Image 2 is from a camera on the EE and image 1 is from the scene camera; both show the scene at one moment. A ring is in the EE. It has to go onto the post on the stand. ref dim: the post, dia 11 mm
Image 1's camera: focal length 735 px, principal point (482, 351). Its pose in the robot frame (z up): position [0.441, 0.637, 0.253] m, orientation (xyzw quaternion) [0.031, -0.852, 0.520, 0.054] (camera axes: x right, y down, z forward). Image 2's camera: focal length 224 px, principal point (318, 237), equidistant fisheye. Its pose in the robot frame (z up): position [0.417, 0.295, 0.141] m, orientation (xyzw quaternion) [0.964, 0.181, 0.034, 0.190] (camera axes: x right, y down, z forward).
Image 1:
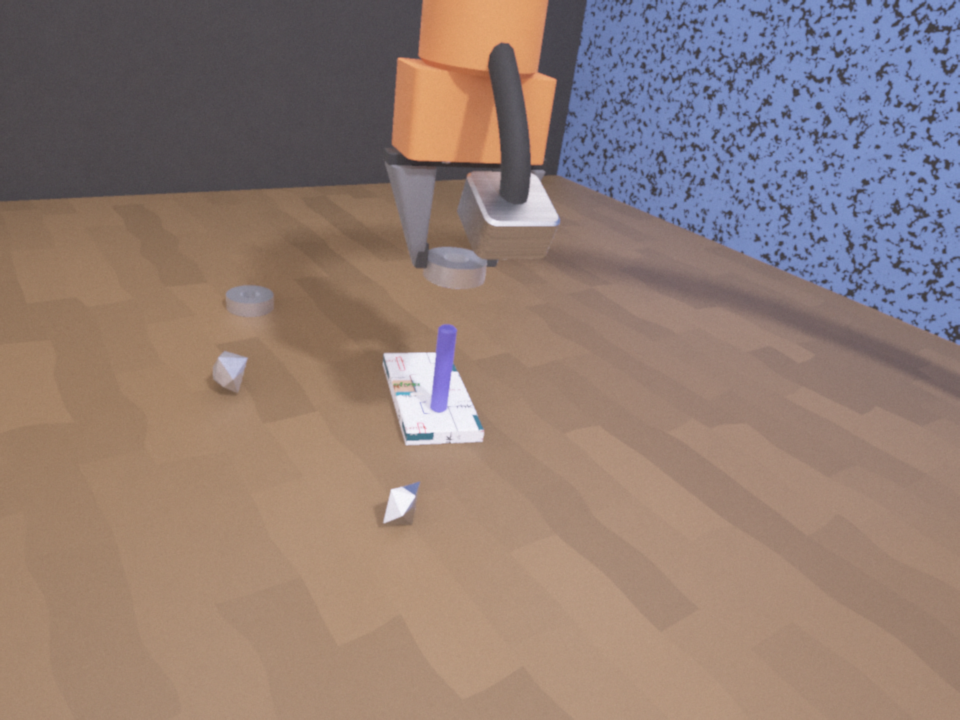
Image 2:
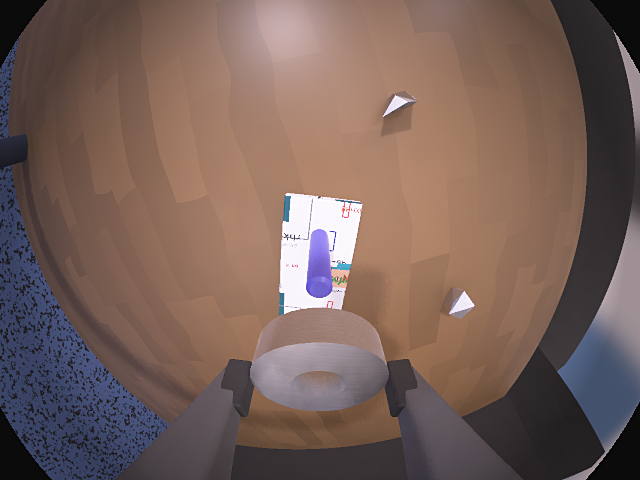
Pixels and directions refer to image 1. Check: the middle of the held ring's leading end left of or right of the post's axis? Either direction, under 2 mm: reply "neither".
neither

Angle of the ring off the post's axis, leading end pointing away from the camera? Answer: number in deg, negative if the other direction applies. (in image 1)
0

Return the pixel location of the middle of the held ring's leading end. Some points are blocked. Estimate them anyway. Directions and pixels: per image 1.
(453, 276)

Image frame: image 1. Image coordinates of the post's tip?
(447, 327)

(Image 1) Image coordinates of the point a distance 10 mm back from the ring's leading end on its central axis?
(455, 260)

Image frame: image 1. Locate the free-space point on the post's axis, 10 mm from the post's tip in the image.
(449, 311)

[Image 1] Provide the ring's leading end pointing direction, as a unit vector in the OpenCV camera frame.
[-0.13, 0.88, 0.45]

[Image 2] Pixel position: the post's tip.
(319, 289)

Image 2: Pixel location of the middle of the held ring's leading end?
(319, 351)

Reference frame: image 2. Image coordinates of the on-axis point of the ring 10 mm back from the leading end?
(319, 380)

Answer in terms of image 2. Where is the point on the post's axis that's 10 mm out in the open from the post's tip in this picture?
(319, 305)

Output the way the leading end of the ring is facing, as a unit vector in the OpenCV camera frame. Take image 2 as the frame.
[0.00, -0.38, 0.93]

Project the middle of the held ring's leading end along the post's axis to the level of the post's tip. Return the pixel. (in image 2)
(319, 289)

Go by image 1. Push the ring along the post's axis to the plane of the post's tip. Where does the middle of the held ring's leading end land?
(448, 327)
